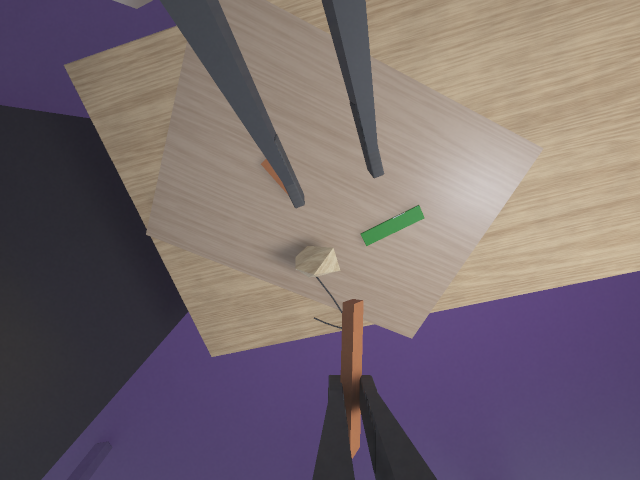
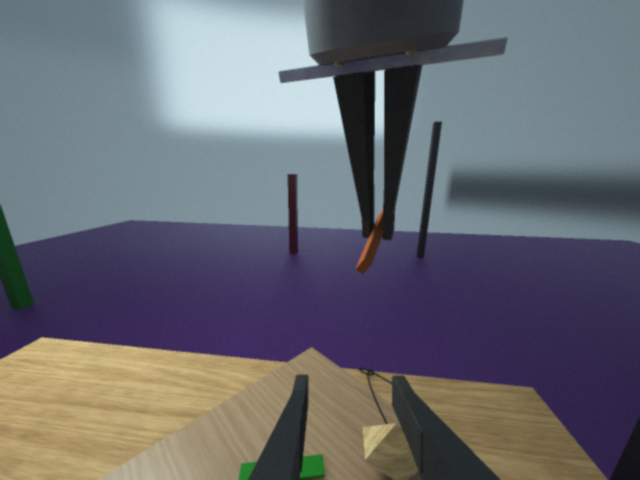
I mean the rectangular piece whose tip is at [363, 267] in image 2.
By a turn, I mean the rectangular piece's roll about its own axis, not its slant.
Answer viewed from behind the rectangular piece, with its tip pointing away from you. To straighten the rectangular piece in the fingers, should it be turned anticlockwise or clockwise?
clockwise

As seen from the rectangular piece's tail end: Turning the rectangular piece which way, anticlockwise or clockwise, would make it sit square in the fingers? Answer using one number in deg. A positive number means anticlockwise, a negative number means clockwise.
-32

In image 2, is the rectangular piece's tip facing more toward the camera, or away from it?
toward

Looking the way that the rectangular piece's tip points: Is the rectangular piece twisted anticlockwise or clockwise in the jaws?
anticlockwise
